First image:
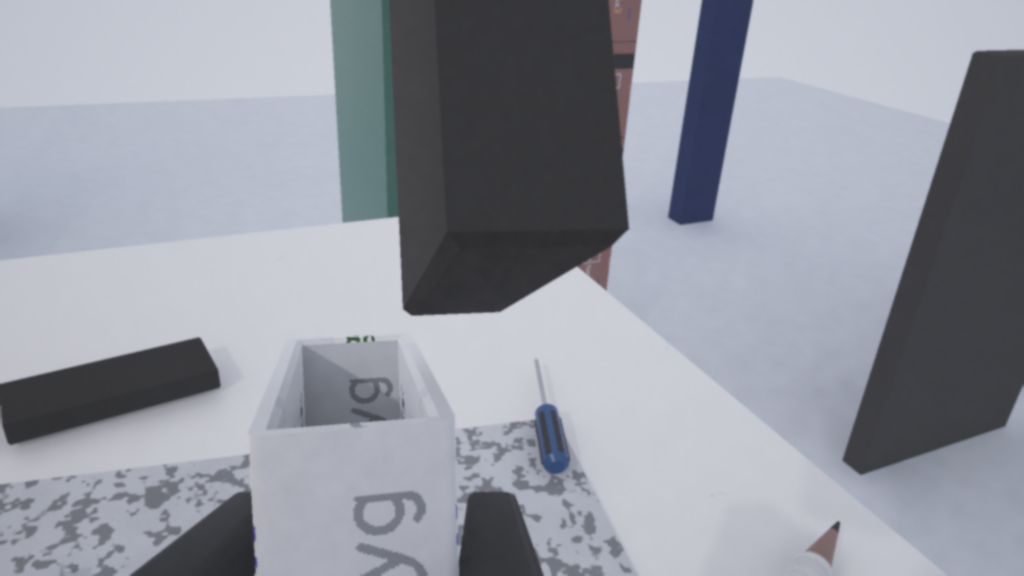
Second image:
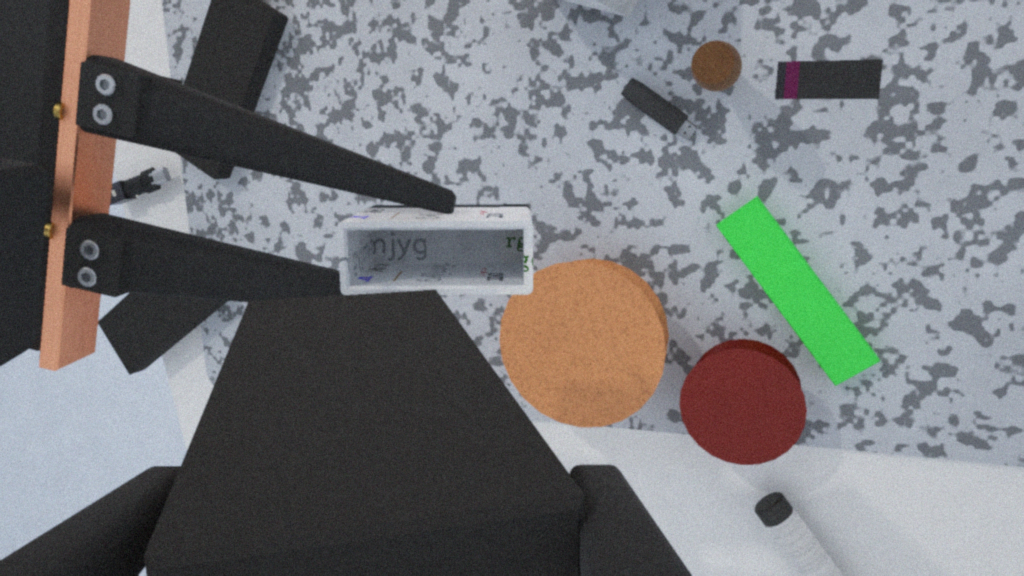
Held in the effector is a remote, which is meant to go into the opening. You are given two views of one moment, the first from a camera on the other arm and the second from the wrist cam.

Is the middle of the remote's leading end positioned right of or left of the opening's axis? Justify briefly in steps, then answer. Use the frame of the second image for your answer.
Tip at (346, 320), opening at (435, 258)
Gap along the axis ≈ 12.2 mm
Pushed straight in, it lands at (356, 309)
Its miss has a component of 80.6 px left
Scale that way ≈ 3.75 px/mm
Offset = 80.6 / 3.75 = 21.5 mm
So: Left
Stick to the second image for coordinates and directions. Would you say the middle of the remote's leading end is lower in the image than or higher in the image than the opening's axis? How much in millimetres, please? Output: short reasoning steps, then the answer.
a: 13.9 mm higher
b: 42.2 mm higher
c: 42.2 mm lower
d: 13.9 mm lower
Tip at (346, 320), opening at (435, 258)
Gap along the axis ≈ 12.2 mm
Pushed straight in, it lands at (356, 309)
Its miss has a component of 51.0 px down in the image
Scale that way ≈ 3.68 px/mm
Offset = 51.0 / 3.68 = 13.9 mm
So: d
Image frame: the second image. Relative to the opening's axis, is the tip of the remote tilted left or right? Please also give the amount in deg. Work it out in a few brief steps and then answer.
Tip at (346, 320)
50 mm back along its center line: (355, 387)
If it were straight, that would be at (284, 389)
The difference has a component of 69.0 px right
At about 5.37 px/mm, that's 69.0 / 5.37 = 12.8 mm
Its tail end leans asin(12.8 / 50) = 15° that way, so its tip points left
So: Left, 15 degrees
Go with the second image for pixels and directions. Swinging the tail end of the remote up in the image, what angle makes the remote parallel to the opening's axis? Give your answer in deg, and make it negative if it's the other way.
0
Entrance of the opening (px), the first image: (351, 369)
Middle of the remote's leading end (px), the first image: (485, 290)
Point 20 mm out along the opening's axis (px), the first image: (345, 214)
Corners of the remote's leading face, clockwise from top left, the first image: (460, 249), (612, 245), (499, 312), (411, 316)
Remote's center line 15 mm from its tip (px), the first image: (477, 150)
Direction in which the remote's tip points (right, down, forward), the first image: [0.07, 0.99, -0.14]
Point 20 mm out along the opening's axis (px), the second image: (426, 272)
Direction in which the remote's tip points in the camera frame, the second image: [-0.25, -0.20, 0.95]
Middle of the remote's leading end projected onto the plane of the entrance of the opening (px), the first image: (488, 405)
